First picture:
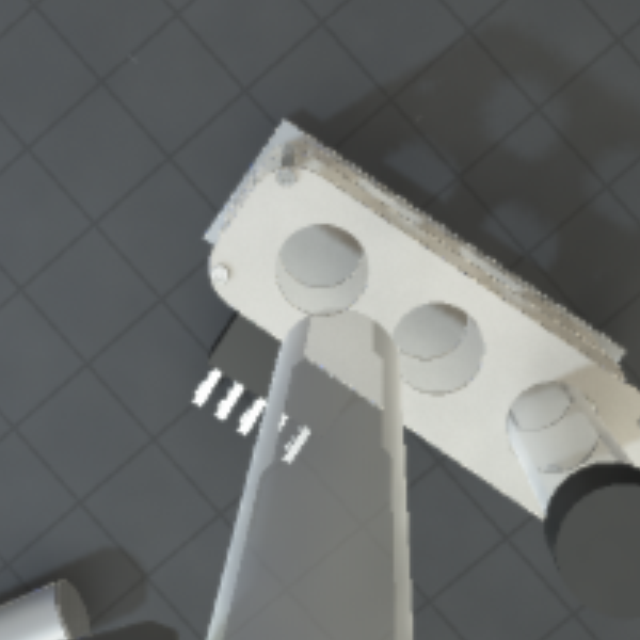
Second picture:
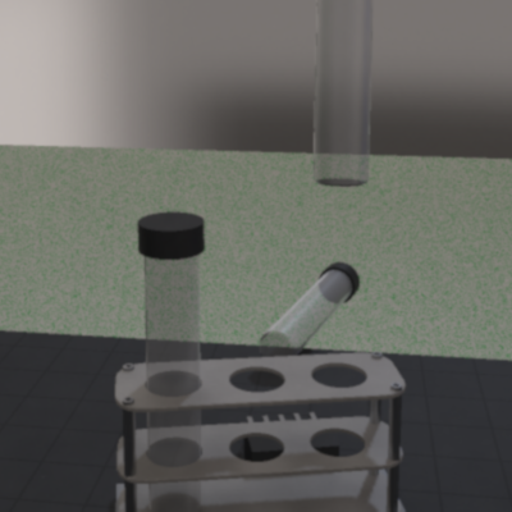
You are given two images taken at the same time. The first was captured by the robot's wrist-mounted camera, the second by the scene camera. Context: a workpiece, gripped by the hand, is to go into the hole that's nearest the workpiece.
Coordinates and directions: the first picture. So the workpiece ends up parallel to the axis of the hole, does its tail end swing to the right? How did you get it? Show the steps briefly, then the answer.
Tip at (338,365)
50 mm back along its center line: (326,483)
If it were straight, that would be at (347,467)
The difference has a component of 20.3 px to the left
At about 6.99 px/mm, that's 20.3 / 6.99 = 2.9 mm
Its tail end leans asin(2.9 / 50) = 3° that way, so its tip points to the right
=> Yes
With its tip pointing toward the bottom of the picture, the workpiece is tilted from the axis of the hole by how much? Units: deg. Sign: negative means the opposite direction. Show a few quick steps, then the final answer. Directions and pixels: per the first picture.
Tip at (338,365)
50 mm back along its center line: (326,483)
If it were straight, that would be at (347,467)
The difference has a component of 17.0 px toward the bottom of the picture
At about 6.82 px/mm, that's 17.0 / 6.82 = 2.5 mm
Its tail end leans asin(2.5 / 50) = 3° that way, so its tip points toward the top of the picture
=> -3
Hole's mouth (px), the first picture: (321,270)
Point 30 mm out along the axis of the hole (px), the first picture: (323,297)
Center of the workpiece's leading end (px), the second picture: (340,182)
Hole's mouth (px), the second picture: (339,374)
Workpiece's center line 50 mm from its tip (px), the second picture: (343,59)
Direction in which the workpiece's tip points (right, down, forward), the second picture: [-0.01, 0.99, 0.11]
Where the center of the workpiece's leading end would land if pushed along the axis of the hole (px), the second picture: (336,376)
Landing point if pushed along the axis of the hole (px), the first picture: (330,268)
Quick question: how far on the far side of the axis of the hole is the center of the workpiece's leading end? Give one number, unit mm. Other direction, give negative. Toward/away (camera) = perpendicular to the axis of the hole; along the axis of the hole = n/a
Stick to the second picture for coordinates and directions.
-2.0
